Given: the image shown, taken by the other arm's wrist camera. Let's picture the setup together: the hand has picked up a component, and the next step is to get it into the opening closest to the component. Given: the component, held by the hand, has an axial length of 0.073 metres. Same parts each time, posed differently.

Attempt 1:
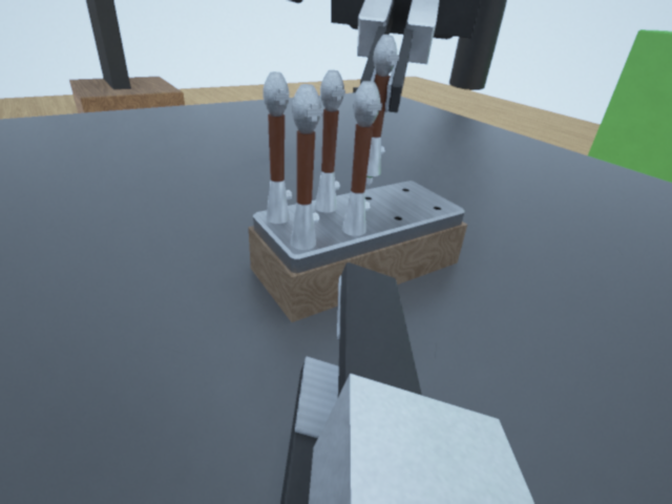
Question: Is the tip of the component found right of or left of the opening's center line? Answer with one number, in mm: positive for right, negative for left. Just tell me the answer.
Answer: -0.6

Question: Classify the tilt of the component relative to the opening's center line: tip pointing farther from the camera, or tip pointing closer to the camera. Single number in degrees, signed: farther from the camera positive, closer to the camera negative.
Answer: 3

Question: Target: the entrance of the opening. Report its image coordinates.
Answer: x=368, y=198

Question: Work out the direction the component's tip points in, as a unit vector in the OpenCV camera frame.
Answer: [-0.07, 0.81, 0.58]

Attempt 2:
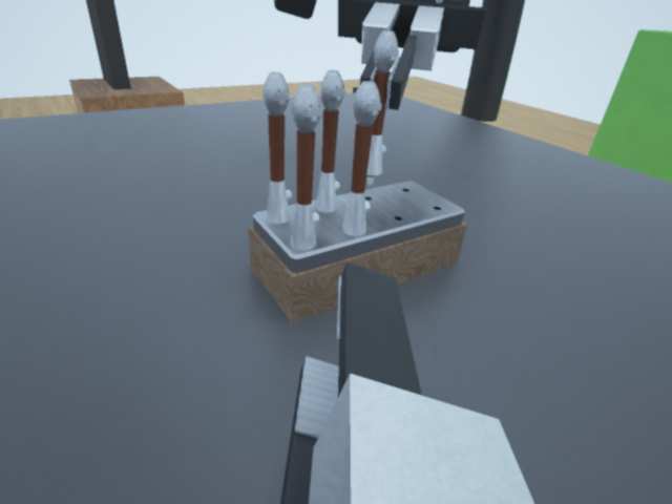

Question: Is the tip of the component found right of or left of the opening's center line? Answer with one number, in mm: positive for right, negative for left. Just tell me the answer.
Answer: 0.0

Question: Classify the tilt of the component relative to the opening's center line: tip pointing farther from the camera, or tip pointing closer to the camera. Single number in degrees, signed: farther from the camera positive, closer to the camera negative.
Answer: 0

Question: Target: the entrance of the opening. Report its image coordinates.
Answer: x=368, y=198

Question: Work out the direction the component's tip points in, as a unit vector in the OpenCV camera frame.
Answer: [-0.07, 0.84, 0.53]

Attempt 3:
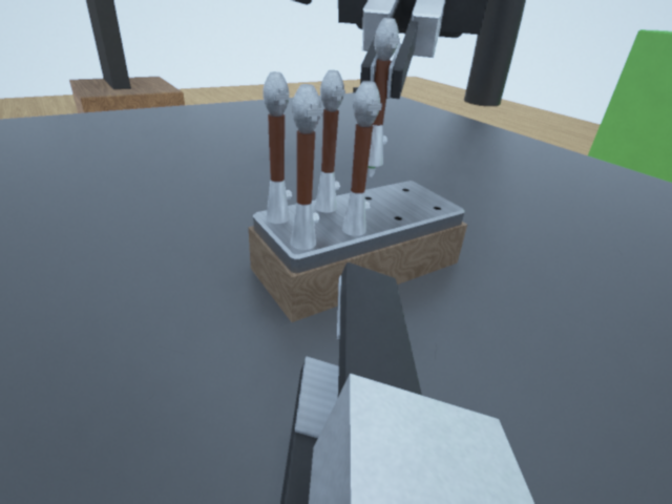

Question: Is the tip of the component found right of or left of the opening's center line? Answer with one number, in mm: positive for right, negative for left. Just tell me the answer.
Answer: 0.0

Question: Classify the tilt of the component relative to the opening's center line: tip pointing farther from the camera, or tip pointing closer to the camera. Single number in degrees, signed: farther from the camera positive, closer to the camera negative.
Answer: 0

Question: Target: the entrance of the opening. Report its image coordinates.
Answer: x=368, y=198

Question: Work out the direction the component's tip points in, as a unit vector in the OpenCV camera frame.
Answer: [-0.06, 0.84, 0.53]

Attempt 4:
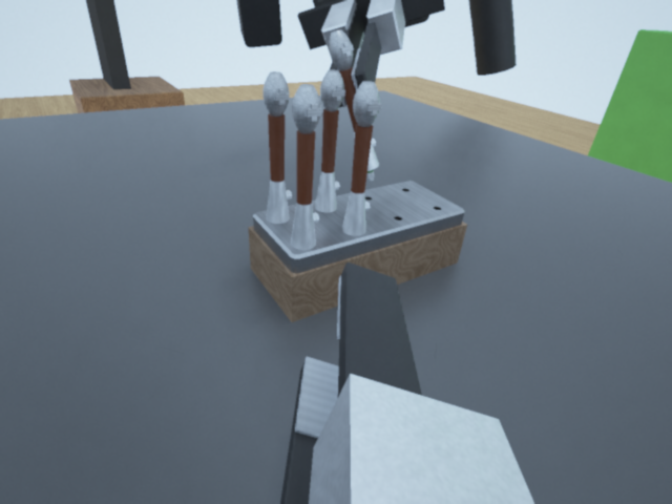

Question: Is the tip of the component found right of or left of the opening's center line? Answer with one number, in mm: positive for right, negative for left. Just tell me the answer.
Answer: 0.9

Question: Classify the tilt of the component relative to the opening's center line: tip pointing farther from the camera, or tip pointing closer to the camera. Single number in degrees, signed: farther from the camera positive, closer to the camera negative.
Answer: -1

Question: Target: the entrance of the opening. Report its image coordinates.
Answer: x=368, y=198

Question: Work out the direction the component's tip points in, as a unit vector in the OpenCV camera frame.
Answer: [0.26, 0.84, 0.48]

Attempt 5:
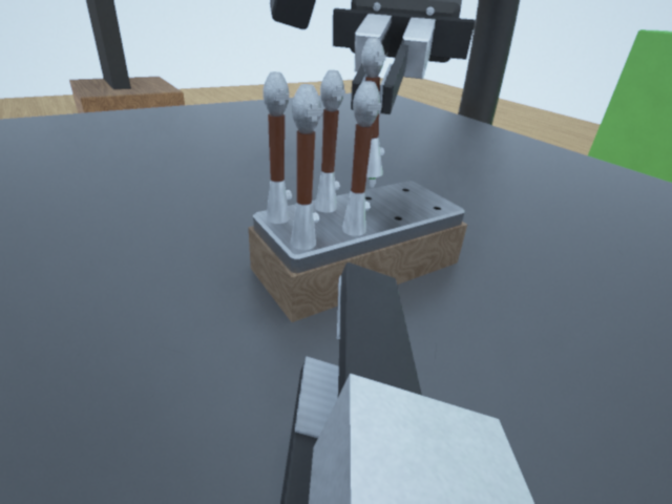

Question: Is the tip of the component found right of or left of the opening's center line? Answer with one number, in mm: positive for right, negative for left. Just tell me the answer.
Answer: 1.5

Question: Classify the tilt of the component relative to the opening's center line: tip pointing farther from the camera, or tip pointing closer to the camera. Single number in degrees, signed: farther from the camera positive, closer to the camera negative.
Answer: 0

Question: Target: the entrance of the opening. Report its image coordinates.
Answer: x=368, y=198

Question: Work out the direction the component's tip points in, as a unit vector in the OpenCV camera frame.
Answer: [0.04, 0.85, 0.52]

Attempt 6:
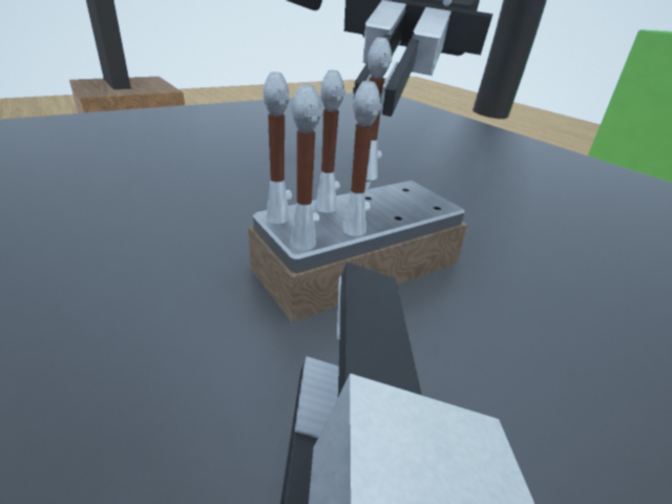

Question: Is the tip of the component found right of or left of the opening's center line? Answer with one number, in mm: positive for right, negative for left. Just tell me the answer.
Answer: -1.9

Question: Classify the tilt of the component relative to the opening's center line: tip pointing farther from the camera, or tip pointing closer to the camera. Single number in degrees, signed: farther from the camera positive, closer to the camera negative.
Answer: 0

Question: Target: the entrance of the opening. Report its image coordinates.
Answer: x=368, y=198

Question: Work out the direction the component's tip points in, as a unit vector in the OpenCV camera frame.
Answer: [-0.06, 0.84, 0.53]

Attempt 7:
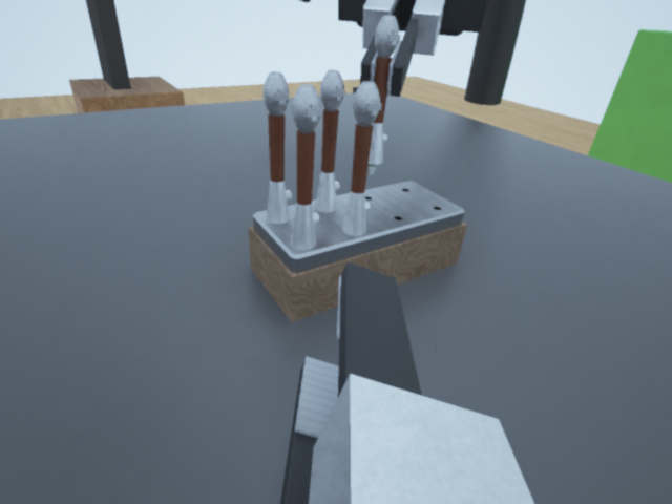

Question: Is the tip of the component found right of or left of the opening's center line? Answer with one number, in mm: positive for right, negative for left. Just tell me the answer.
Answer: 0.0

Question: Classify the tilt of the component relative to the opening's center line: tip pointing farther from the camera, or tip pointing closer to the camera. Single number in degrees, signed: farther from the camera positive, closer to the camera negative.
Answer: 0

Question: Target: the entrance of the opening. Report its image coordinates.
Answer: x=368, y=198

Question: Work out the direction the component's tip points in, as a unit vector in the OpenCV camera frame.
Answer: [-0.06, 0.84, 0.53]

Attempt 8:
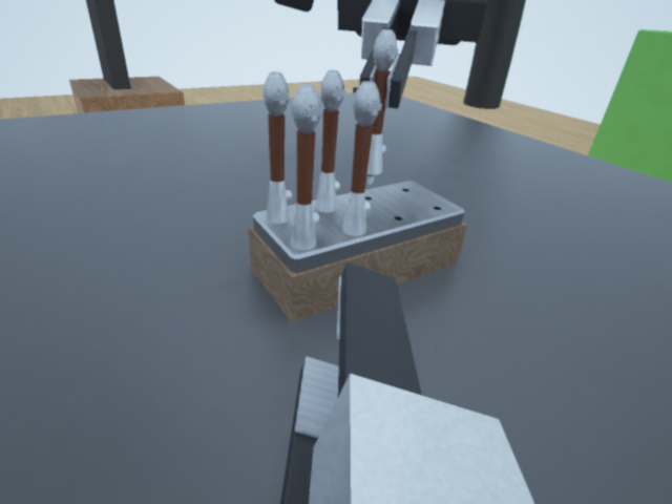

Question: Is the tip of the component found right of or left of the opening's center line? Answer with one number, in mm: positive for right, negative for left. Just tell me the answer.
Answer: 0.0

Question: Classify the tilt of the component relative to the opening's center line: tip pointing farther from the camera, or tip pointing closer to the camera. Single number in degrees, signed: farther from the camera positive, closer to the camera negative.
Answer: 0

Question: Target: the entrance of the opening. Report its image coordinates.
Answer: x=368, y=198

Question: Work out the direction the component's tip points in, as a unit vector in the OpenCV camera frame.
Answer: [-0.06, 0.84, 0.53]
